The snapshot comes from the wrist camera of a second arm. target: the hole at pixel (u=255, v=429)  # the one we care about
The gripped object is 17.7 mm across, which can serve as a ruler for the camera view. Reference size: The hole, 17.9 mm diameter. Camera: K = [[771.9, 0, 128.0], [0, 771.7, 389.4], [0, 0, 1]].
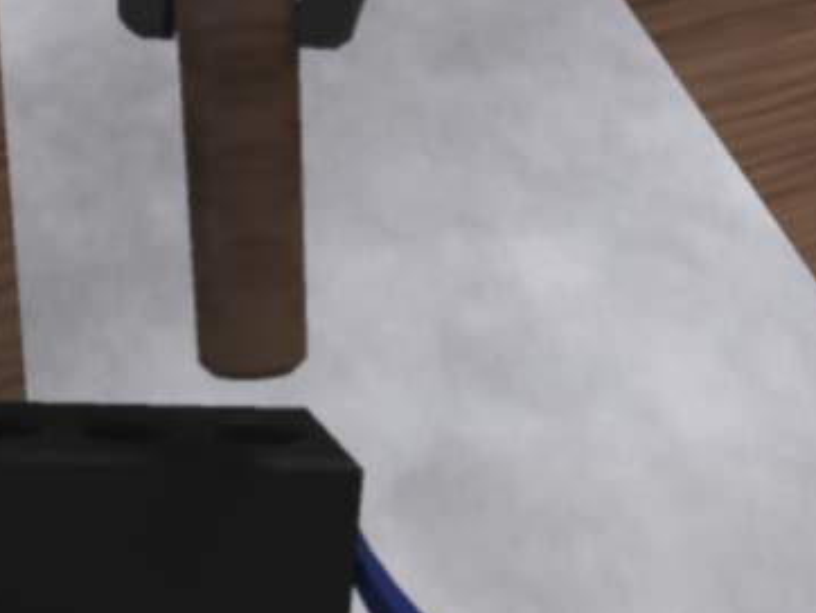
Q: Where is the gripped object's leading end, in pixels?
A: (252, 370)
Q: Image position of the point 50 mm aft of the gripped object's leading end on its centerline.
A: (237, 39)
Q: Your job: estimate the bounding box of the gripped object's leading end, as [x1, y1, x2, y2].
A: [210, 361, 295, 380]
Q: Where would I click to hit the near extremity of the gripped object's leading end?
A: (252, 380)
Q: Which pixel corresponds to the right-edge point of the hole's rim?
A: (301, 432)
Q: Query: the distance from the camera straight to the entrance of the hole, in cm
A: 15.3 cm
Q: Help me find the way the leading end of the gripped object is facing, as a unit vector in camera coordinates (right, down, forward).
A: [0.08, 0.97, 0.24]
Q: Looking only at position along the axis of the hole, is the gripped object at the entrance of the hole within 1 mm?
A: no
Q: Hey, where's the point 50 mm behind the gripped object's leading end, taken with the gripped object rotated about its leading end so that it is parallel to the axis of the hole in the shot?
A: (271, 40)
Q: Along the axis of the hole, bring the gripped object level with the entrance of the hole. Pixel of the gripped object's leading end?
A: (247, 465)
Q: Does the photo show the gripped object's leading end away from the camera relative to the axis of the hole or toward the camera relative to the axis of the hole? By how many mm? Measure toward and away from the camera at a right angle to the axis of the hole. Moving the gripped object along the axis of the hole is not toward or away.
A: toward, 23 mm
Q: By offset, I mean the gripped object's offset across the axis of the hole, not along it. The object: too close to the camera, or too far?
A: Too close
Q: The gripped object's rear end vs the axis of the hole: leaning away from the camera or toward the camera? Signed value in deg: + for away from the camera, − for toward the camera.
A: -2
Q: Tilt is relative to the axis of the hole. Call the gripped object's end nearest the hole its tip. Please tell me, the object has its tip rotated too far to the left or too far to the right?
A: Too far to the right.
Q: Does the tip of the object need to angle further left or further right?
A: Further left
